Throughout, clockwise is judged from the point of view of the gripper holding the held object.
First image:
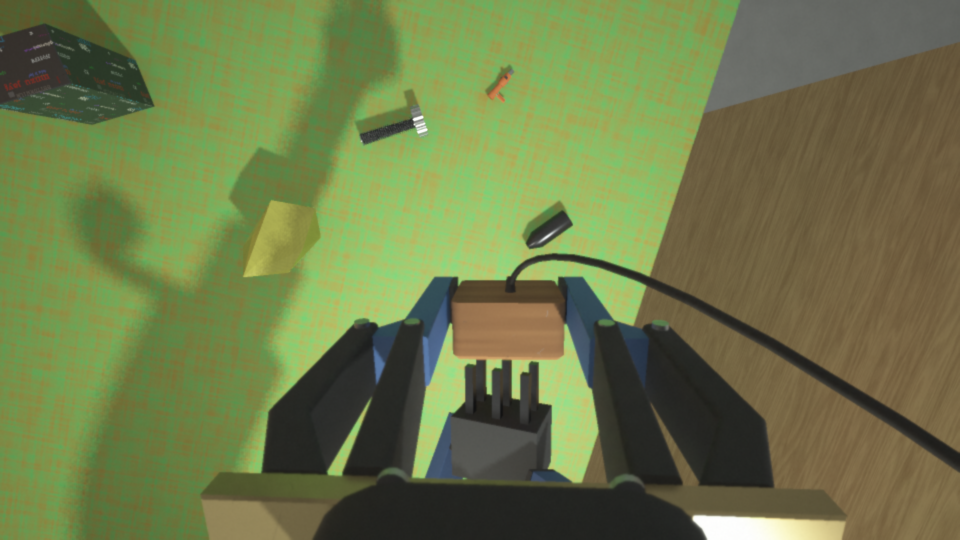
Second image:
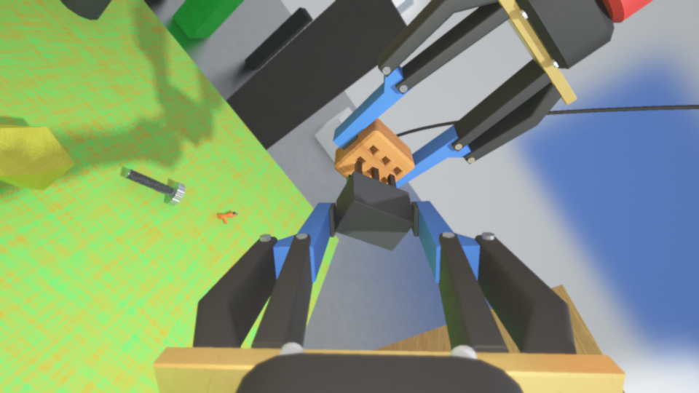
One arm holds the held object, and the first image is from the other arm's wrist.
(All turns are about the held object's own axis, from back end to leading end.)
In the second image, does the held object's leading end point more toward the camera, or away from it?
Away
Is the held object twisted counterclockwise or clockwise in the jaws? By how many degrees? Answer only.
28.6° clockwise
